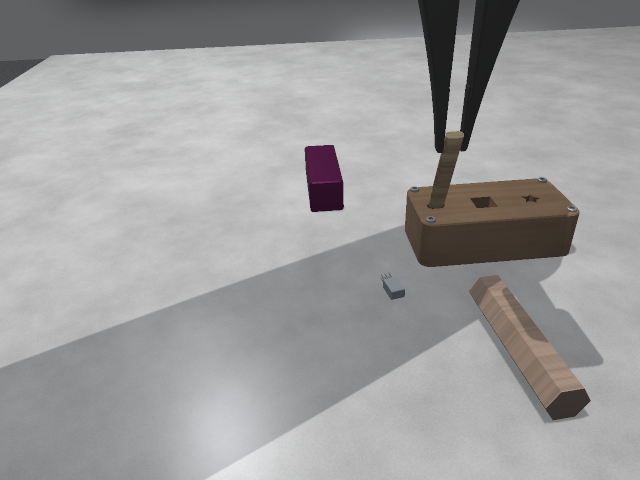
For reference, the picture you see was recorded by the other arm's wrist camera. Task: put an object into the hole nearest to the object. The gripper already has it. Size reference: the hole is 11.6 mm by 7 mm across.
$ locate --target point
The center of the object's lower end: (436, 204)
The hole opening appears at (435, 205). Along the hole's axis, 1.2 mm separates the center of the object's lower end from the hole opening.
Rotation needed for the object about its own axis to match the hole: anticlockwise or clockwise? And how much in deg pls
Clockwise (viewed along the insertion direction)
Unclear from this view: somewhere between 9° clockwise and 20° anticlockwise. I'd look again from closer, or from another side.

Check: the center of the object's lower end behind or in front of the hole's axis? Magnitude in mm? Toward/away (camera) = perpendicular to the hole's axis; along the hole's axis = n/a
In front, 0.4 mm

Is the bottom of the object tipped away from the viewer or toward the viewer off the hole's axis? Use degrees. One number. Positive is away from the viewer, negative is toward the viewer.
21

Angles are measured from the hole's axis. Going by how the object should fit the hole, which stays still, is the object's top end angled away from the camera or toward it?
The top end is angled 21 degrees toward the camera.

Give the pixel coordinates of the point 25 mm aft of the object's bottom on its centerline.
(443, 178)

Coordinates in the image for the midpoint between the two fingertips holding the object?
(450, 150)

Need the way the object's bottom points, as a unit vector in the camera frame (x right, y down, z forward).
[0.01, 0.59, 0.81]

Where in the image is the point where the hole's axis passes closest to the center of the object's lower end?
(436, 204)

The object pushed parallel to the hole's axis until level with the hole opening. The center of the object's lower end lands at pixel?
(436, 206)

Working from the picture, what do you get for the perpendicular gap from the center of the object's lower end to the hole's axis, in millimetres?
0.4 mm
